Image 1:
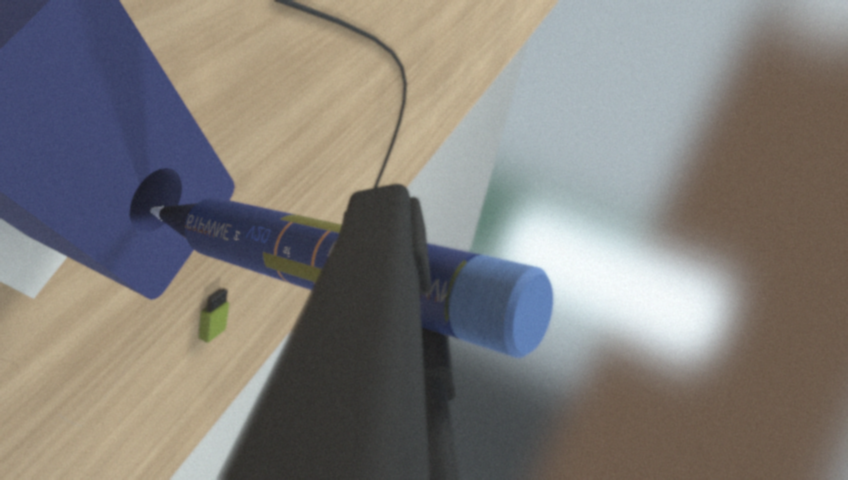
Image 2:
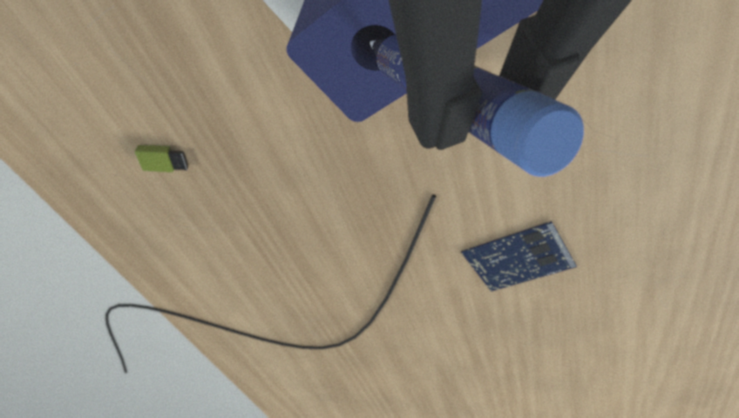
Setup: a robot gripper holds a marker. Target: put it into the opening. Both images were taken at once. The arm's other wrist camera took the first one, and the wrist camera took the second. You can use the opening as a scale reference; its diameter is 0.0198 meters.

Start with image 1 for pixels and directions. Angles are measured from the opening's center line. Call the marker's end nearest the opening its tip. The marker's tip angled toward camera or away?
away

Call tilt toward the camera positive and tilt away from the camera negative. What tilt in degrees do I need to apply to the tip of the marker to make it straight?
+27°

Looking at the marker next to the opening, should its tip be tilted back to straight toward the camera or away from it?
Its tip should be tilted back toward the camera.

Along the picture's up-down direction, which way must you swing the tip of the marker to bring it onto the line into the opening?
Upward

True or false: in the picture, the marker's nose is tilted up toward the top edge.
False

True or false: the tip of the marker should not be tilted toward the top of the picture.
False

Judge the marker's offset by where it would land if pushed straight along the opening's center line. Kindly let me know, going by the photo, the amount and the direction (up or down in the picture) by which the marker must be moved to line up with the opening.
Up, 2.9 mm

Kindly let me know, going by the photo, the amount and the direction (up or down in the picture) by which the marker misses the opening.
Down, 2.9 mm

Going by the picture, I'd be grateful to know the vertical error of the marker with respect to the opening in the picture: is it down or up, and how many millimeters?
Down, 2.9 mm

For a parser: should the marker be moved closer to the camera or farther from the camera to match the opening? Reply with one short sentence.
It should be moved farther from the camera.

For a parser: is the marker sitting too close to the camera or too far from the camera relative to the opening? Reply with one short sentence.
It is too close to the camera.

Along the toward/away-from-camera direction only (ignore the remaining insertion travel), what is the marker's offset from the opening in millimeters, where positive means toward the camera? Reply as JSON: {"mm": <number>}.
{"mm": 1.8}
